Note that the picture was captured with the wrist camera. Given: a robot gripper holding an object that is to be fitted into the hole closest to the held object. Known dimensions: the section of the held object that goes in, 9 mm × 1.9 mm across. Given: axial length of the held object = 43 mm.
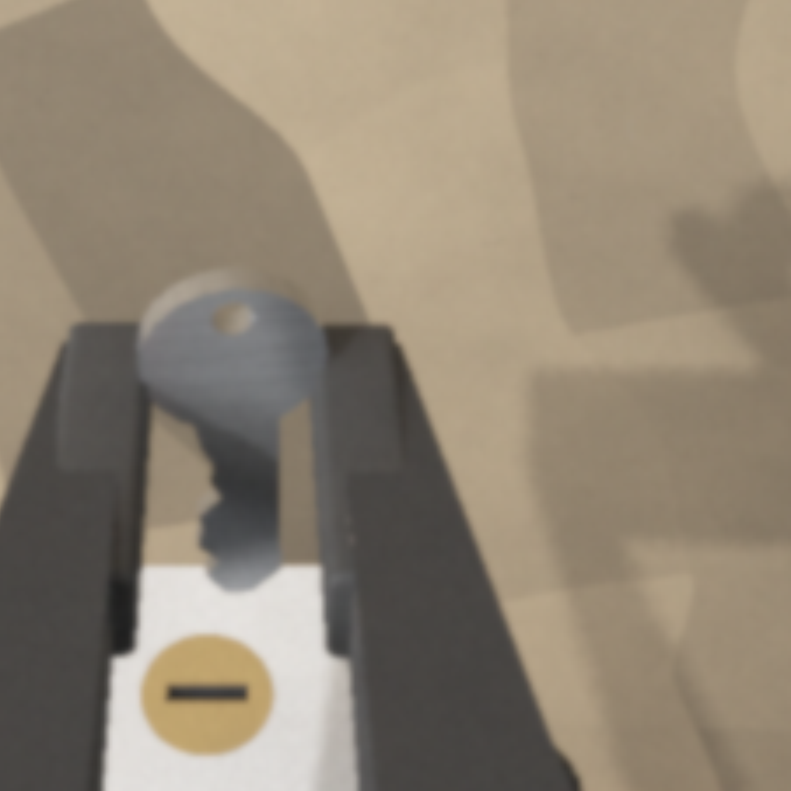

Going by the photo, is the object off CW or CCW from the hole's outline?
It's off 5.6° CCW.
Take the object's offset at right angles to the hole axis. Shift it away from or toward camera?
Toward
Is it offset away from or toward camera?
Away
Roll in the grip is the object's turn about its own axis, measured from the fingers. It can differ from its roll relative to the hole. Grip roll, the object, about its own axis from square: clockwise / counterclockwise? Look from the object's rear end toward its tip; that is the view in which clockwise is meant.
counterclockwise
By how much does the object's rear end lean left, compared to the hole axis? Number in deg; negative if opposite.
0.8
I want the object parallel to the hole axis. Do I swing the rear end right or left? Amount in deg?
0.8 degrees right
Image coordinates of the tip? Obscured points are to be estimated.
(238, 585)
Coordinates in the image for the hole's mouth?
(207, 692)
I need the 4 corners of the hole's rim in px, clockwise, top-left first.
(165, 683), (248, 684), (248, 701), (165, 701)
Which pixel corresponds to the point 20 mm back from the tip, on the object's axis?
(234, 452)
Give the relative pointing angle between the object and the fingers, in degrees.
88.0
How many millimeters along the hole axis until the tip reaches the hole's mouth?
15.7 mm
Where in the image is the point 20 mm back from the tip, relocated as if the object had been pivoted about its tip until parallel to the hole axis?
(237, 449)
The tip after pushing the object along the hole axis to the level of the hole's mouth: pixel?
(239, 681)
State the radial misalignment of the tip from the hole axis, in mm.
3.9
